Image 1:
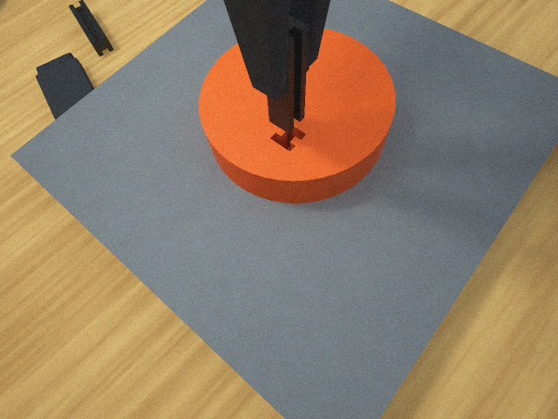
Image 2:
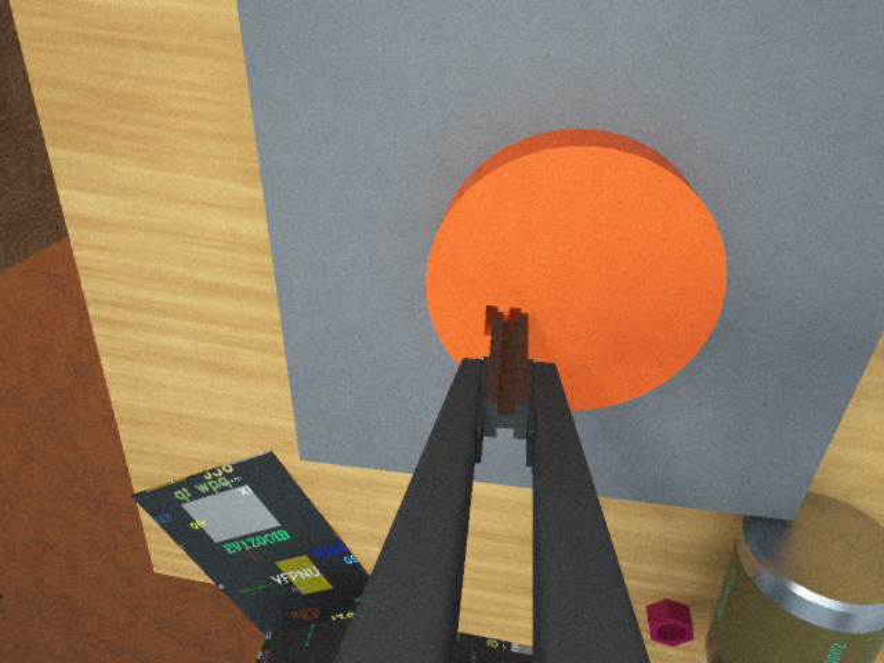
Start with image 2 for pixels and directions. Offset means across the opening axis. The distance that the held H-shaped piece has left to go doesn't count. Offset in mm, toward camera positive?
2.3 mm
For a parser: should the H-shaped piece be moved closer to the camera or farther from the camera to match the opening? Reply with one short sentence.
It should be moved farther from the camera.
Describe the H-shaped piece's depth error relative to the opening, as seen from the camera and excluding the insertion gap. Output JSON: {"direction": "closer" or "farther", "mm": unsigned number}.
{"direction": "closer", "mm": 2.3}
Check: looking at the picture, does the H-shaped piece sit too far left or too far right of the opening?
Too far right
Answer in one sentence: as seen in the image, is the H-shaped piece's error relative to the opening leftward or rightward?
Its error is rightward.
